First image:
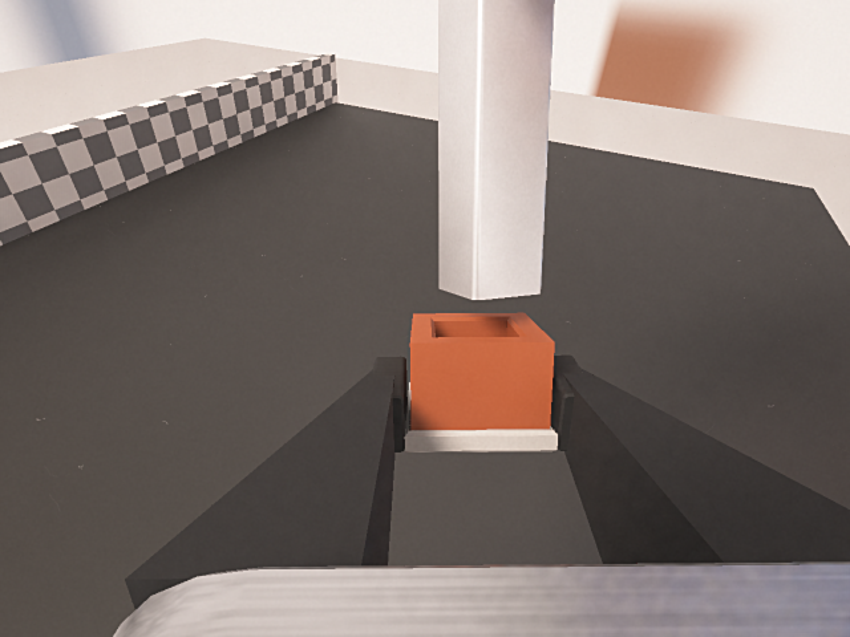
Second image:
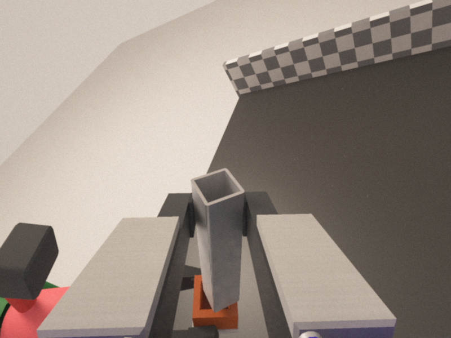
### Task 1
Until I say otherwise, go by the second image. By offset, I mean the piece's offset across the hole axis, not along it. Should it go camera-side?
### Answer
No.

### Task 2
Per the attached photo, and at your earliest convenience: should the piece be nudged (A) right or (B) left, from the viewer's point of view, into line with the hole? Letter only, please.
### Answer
B

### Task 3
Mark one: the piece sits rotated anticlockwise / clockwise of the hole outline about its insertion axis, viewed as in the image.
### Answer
anticlockwise

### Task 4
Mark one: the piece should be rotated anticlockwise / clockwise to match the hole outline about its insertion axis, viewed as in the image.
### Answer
clockwise

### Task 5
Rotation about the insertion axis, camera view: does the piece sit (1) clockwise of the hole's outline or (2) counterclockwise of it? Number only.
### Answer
2

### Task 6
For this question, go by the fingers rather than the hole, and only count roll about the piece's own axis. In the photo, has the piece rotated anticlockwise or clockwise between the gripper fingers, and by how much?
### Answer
It has rotated 25° anticlockwise between the fingers.

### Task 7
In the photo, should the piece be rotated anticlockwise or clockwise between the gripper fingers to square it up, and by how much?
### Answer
It should be rotated 25° clockwise between the fingers.
